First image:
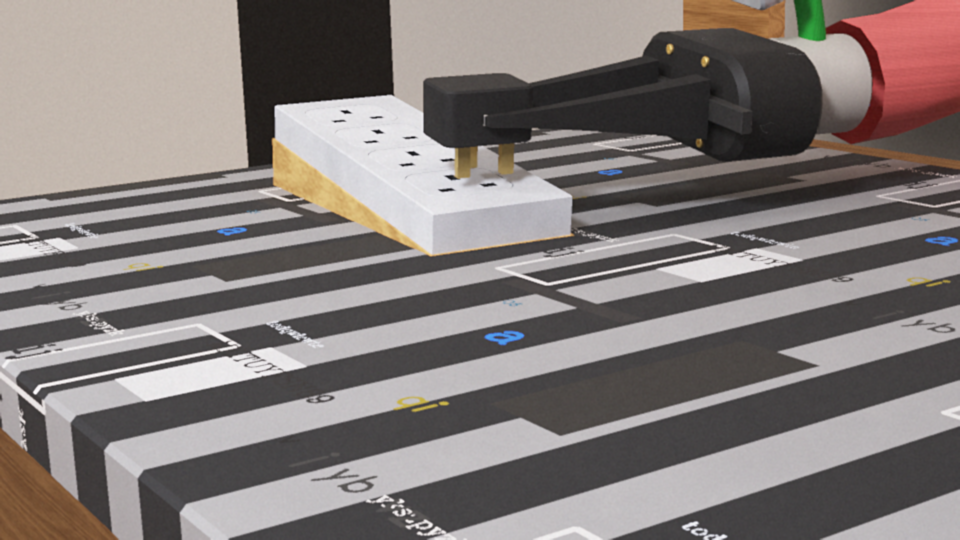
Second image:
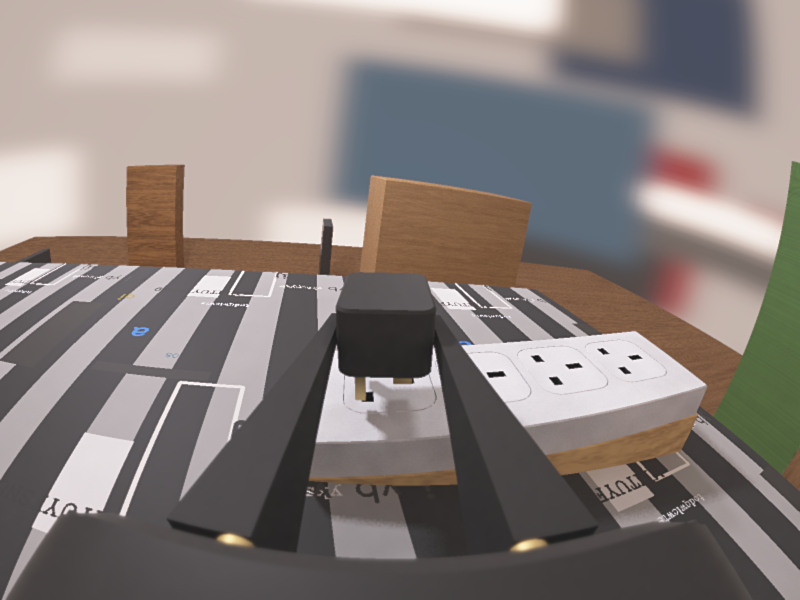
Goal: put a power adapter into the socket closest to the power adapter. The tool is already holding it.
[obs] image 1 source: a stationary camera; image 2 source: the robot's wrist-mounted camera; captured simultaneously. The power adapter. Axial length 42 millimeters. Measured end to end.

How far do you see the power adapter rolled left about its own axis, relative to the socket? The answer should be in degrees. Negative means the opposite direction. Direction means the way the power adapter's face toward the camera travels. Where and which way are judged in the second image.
4.4

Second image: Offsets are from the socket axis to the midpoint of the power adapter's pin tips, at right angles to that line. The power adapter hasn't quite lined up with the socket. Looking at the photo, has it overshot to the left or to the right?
It has overshot to the left.

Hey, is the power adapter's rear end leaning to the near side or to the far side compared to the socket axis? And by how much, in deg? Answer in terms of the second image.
Far side, 0.1 deg

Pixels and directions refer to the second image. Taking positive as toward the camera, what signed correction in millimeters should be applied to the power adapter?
-8.2 mm

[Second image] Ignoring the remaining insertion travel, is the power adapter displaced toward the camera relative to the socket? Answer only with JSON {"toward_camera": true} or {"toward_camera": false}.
{"toward_camera": true}
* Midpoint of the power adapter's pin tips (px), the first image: (476, 170)
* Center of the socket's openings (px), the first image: (458, 181)
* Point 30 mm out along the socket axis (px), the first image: (460, 120)
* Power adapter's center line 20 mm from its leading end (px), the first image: (477, 129)
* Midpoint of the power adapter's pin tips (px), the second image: (384, 382)
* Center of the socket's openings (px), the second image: (387, 381)
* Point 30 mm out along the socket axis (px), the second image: (387, 322)
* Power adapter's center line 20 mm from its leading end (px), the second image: (385, 341)
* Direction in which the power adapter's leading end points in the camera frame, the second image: [-0.03, 0.94, 0.35]
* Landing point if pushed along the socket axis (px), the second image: (384, 392)
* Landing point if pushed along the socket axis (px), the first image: (476, 181)
